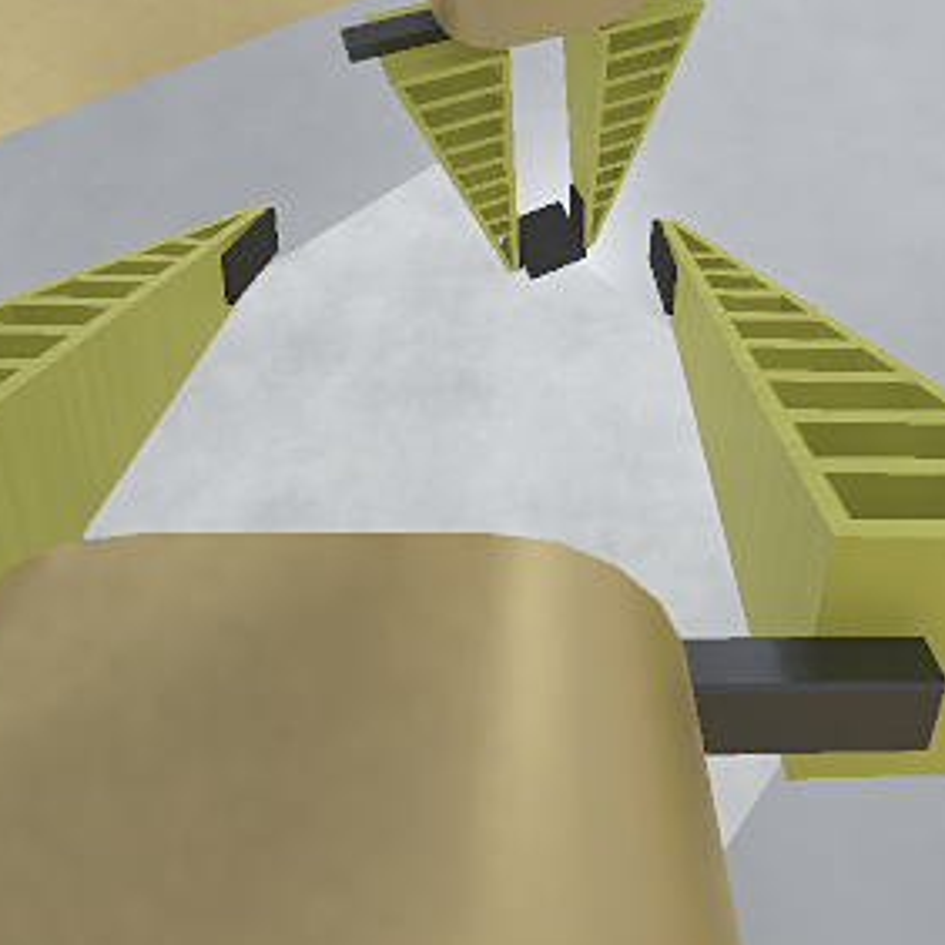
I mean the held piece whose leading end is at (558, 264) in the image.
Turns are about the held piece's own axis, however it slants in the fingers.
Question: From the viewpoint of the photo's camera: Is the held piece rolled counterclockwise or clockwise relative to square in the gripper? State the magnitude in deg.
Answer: counterclockwise, 6°
